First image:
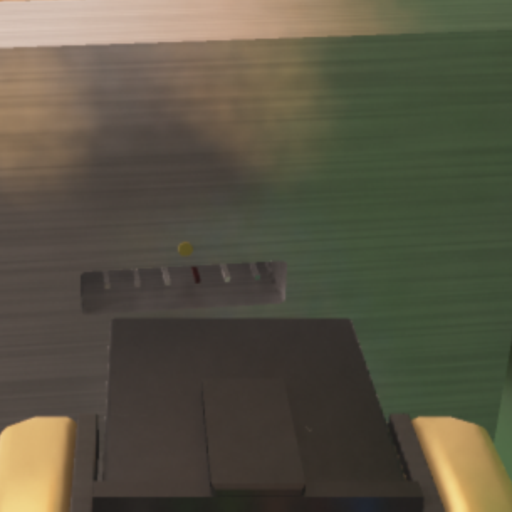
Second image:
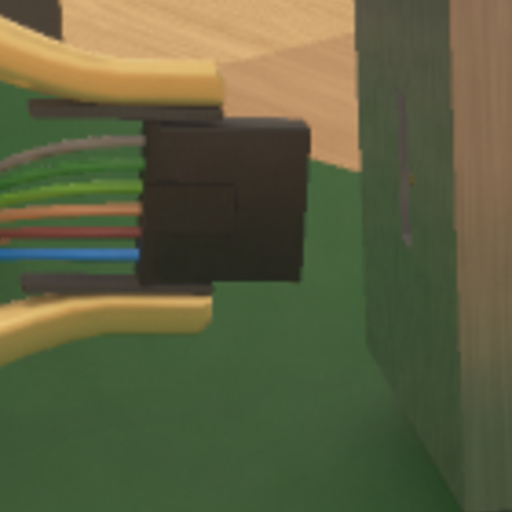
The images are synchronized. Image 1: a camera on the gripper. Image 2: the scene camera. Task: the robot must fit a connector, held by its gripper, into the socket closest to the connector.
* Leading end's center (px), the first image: [229, 340]
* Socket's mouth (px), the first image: [184, 288]
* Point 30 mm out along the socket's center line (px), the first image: [224, 439]
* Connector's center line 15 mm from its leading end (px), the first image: [242, 427]
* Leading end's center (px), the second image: [302, 200]
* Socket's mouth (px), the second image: [404, 168]
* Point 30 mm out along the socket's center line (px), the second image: [236, 182]
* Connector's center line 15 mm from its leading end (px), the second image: [218, 199]
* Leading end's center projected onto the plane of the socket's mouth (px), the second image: [411, 191]
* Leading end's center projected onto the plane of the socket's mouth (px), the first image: [203, 255]
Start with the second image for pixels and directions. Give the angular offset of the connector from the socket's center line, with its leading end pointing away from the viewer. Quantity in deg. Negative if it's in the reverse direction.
2
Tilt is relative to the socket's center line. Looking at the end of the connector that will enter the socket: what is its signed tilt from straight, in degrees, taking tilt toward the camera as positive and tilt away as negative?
-2°
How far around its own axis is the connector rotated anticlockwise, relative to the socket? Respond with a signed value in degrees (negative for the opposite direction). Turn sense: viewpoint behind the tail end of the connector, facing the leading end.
0
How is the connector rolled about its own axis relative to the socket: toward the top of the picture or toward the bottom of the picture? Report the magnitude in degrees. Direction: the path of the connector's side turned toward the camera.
0 deg
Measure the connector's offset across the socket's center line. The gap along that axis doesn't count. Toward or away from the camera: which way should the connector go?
Away from the camera
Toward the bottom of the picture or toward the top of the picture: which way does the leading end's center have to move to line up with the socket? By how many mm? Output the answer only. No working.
Up, 4.1 mm
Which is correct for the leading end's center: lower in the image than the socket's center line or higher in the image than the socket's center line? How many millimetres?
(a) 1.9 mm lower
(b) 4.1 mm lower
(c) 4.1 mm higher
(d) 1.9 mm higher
b
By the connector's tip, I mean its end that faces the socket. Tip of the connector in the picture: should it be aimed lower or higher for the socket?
higher
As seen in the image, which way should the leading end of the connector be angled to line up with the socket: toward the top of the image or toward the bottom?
top
